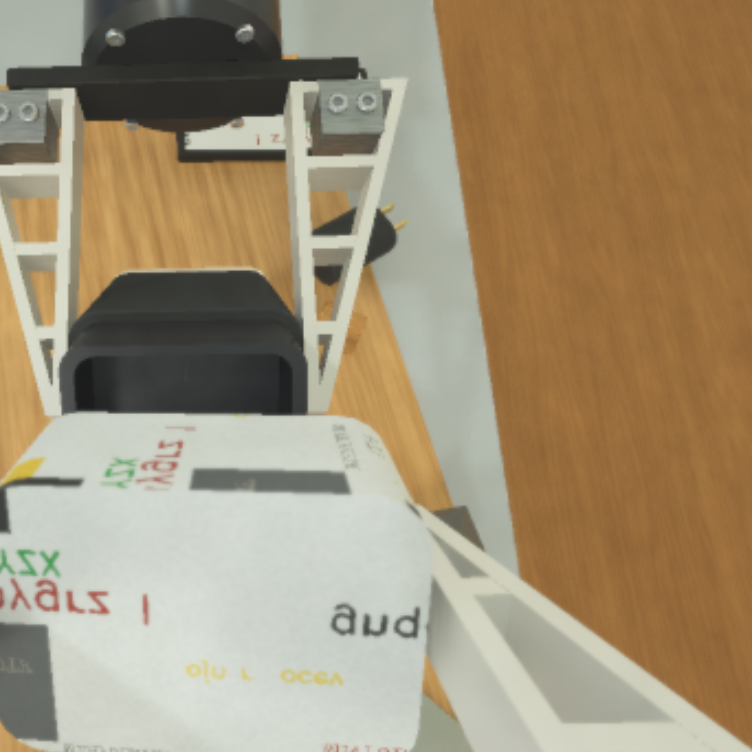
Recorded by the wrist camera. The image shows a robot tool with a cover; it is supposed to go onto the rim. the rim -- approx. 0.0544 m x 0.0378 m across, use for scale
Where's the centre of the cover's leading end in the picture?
(208, 528)

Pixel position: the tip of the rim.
(183, 426)

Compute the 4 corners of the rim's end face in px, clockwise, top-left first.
(56, 347), (308, 342), (304, 502), (68, 504)

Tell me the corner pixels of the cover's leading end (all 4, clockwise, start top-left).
(33, 411), (390, 416), (375, 640), (53, 624)

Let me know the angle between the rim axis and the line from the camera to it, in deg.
22°

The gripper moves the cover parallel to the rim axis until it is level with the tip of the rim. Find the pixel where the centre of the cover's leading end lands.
(206, 453)

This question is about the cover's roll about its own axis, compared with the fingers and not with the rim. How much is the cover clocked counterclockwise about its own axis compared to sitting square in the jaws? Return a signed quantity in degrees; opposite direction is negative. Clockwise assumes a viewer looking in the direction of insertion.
0

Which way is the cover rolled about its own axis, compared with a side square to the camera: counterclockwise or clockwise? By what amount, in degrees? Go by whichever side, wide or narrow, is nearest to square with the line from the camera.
Counterclockwise, 7°

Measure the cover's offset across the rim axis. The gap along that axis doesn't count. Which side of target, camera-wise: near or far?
Far.

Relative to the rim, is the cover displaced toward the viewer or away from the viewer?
Away from the viewer

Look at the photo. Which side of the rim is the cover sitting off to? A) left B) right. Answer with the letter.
B

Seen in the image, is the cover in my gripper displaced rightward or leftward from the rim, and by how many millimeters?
Rightward, 5.1 mm

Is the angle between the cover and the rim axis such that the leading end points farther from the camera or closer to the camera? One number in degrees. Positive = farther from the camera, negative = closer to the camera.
0

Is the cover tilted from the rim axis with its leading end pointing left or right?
Right

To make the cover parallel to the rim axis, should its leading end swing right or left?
Left
